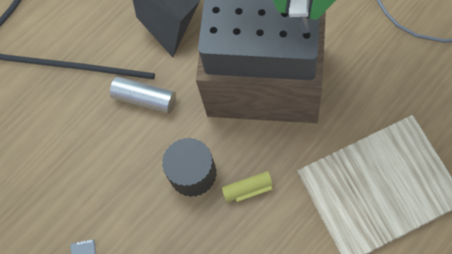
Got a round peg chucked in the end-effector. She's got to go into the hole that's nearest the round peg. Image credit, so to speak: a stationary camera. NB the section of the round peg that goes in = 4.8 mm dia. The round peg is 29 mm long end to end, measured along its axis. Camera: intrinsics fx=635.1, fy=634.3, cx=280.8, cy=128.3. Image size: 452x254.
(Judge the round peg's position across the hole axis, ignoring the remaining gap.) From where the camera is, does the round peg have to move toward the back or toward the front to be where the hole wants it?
front
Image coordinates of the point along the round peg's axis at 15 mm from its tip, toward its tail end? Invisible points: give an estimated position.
[302, 17]
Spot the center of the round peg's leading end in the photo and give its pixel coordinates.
[305, 30]
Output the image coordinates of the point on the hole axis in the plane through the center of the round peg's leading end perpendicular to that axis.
[306, 33]
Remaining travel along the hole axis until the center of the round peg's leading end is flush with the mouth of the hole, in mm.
2.0 mm
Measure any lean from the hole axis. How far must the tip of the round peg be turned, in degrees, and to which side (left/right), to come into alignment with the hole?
10.3 degrees, left
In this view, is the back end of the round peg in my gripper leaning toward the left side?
Yes
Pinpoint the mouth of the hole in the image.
[306, 35]
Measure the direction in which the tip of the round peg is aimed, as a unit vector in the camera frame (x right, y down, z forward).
[0.19, 0.37, 0.91]
